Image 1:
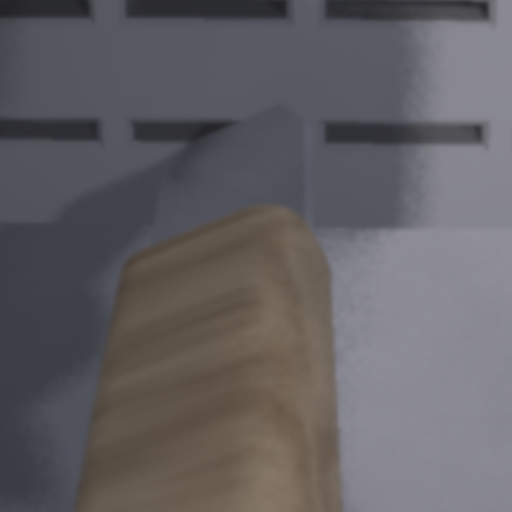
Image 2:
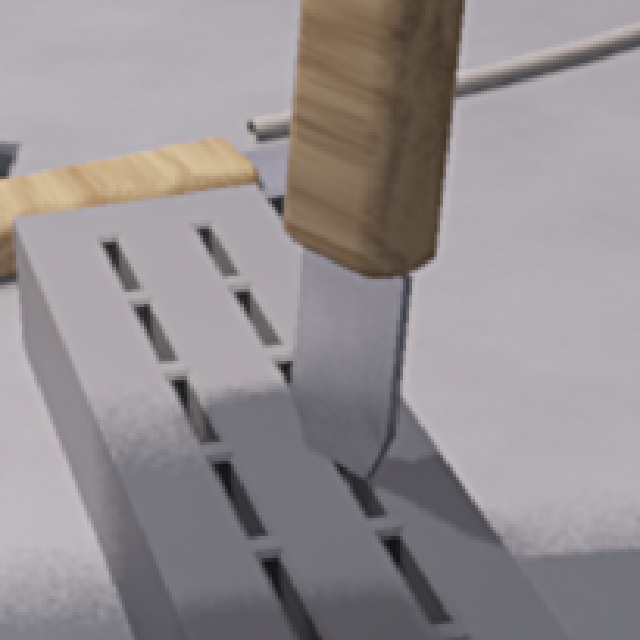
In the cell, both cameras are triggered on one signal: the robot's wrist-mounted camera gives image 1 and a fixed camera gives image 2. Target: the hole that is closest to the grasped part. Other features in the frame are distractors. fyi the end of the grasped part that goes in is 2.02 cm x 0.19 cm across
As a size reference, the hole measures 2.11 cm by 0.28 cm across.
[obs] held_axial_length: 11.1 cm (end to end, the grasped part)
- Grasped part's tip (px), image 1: (238, 125)
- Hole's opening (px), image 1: (209, 135)
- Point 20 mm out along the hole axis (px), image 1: (189, 200)
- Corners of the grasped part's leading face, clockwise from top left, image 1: (192, 141), (281, 103), (284, 109), (196, 146)
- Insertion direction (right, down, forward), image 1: [-0.05, -0.36, 0.93]
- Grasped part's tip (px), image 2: (337, 460)
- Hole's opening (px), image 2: (355, 474)
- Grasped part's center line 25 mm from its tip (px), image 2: (352, 303)
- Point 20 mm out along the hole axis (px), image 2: (355, 352)
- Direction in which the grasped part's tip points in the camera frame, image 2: [-0.05, 0.91, 0.42]
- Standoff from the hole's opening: 0.0 cm
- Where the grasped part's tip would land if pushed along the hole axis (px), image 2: (337, 462)
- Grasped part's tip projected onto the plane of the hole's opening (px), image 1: (238, 124)
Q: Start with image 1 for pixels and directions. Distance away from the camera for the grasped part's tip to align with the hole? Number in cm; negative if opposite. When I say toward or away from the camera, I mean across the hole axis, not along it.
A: 0.3
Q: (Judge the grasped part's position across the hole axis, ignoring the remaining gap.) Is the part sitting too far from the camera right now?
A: No
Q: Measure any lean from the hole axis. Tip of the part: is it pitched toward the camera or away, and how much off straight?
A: Toward, 5°
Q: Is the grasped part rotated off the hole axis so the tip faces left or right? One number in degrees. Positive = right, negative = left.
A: -4
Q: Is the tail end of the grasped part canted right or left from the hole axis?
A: Right
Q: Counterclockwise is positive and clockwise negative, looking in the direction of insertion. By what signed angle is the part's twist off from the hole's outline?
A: +25°
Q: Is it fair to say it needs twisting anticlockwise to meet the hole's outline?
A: No
